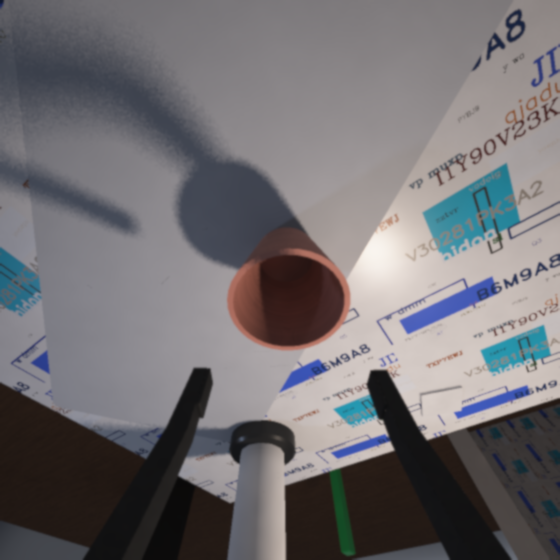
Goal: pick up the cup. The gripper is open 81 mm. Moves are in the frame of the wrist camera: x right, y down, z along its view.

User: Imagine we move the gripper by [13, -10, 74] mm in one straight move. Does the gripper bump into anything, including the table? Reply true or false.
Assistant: false

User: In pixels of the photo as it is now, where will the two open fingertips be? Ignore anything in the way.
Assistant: [253, 327] and [351, 328]

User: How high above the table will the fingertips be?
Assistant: 35 mm

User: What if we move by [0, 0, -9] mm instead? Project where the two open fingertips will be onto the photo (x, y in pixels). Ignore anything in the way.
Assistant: [207, 382] and [374, 384]

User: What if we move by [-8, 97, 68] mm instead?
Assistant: [225, 463] and [326, 464]

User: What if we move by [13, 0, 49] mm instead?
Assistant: [249, 348] and [361, 350]

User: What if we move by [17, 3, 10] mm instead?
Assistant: [248, 373] and [392, 375]

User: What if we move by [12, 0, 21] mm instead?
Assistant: [241, 362] and [375, 363]

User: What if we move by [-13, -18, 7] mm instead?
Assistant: [192, 336] and [339, 338]

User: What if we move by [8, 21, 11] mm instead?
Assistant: [231, 405] and [375, 406]

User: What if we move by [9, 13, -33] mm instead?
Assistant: [213, 442] and [422, 444]
